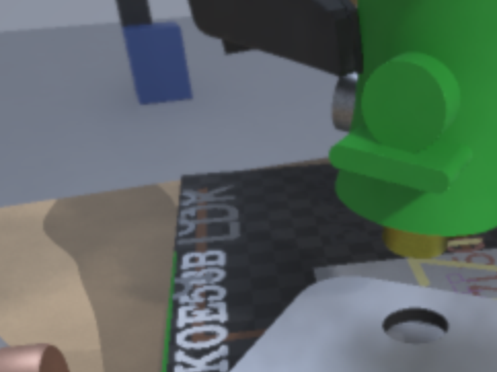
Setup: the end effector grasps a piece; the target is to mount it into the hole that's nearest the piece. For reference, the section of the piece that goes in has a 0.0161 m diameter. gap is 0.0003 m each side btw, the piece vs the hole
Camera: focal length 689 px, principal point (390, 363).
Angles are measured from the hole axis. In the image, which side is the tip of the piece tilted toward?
Left
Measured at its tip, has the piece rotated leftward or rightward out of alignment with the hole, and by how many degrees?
Leftward, 8°
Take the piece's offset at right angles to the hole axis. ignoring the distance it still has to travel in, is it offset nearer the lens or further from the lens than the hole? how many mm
further from the lens, 2.3 mm
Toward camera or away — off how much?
2.3 mm away from the camera.
